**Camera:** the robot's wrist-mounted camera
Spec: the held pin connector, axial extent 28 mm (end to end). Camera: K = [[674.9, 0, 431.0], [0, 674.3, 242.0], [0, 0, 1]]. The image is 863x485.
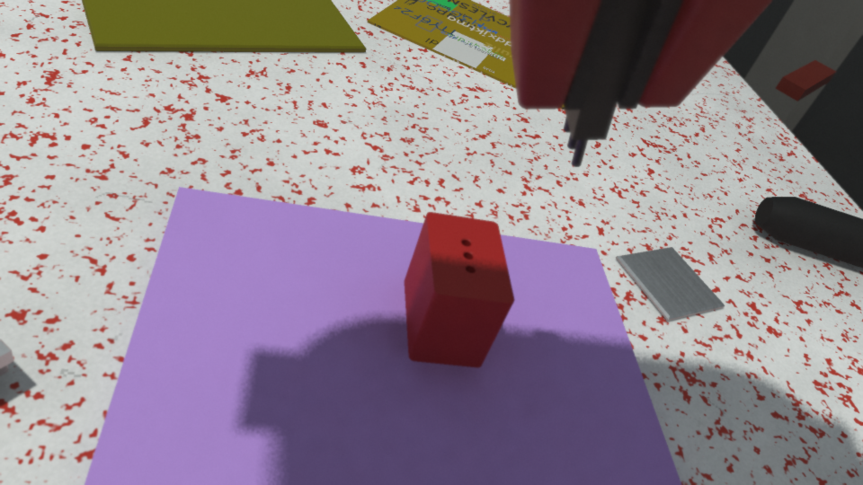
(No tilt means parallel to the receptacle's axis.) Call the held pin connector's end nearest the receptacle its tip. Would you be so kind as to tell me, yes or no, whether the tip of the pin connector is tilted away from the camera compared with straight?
Yes

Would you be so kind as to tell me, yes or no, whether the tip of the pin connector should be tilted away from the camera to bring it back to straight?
No

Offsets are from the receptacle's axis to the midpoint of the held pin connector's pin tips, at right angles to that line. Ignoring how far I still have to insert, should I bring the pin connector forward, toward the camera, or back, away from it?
I should bring it back.

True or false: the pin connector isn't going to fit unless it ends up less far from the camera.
False

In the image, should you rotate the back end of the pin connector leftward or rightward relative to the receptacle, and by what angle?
Rightward, 9°

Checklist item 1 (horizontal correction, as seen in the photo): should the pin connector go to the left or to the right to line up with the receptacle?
Left
